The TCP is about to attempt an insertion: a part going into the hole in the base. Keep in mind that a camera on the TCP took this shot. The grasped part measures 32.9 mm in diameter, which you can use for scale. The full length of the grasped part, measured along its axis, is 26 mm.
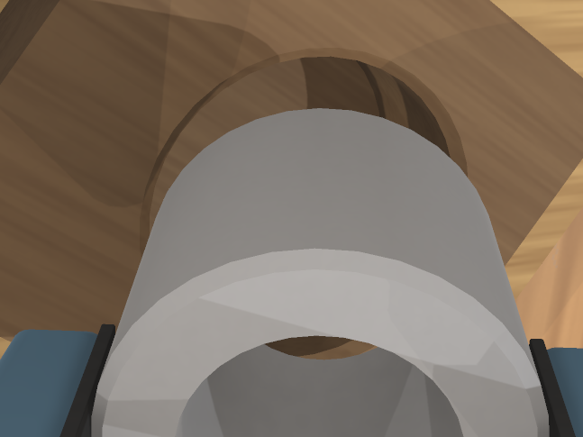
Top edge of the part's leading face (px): (322, 108)
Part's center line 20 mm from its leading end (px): (319, 407)
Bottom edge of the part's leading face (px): (321, 410)
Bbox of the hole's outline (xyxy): [151, 60, 458, 363]
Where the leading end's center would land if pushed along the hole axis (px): (277, 213)
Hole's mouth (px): (313, 217)

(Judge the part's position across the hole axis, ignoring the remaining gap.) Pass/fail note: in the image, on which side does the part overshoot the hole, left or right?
Left

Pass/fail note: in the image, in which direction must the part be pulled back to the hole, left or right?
Right

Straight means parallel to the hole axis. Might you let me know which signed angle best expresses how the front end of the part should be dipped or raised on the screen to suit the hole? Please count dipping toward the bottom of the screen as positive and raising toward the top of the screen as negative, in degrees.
+5°

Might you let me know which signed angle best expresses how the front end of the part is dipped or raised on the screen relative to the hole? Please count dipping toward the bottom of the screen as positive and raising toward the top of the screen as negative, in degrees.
-5°
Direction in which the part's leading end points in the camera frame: [0.02, -0.36, 0.93]

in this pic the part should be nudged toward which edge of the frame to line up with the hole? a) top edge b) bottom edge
b

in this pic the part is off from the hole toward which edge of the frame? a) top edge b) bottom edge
a
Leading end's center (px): (322, 268)
